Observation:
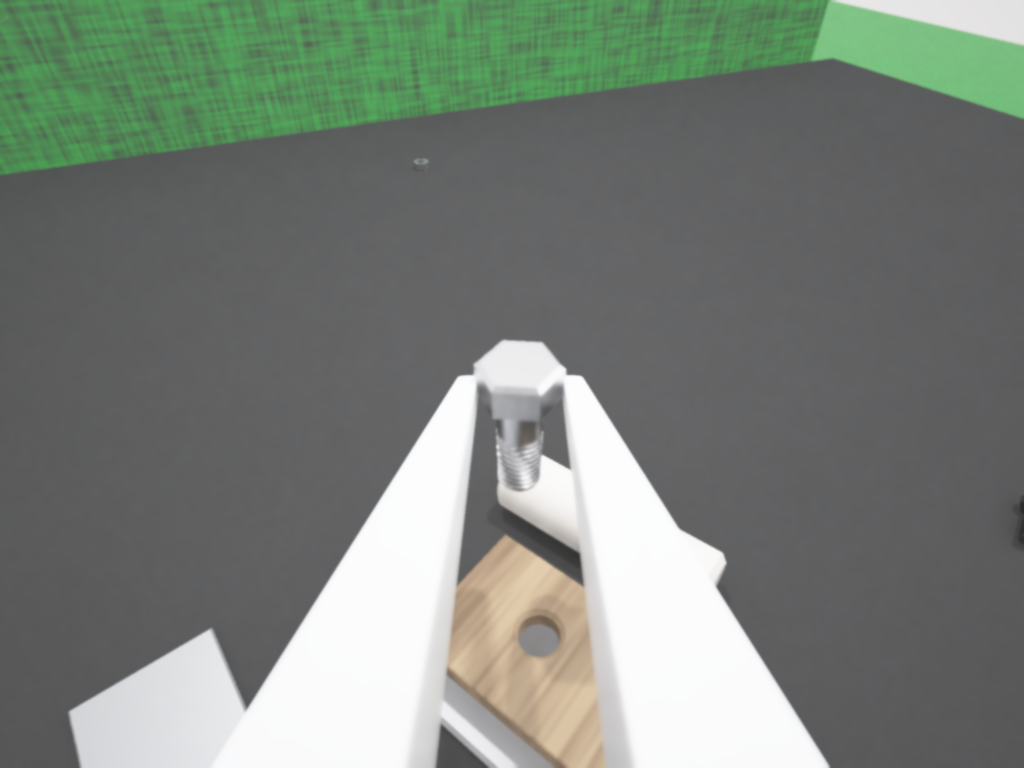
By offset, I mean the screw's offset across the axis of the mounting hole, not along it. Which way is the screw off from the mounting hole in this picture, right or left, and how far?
Left, 5 mm
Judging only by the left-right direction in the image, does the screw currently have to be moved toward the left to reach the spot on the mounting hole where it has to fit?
No
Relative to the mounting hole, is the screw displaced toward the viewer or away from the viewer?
Away from the viewer
